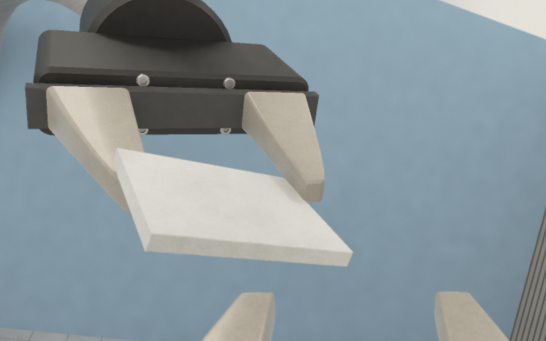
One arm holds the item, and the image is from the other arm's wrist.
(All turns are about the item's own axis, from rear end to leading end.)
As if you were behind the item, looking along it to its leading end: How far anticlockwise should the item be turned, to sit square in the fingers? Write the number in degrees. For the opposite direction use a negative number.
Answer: -14

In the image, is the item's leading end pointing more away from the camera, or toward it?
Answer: toward
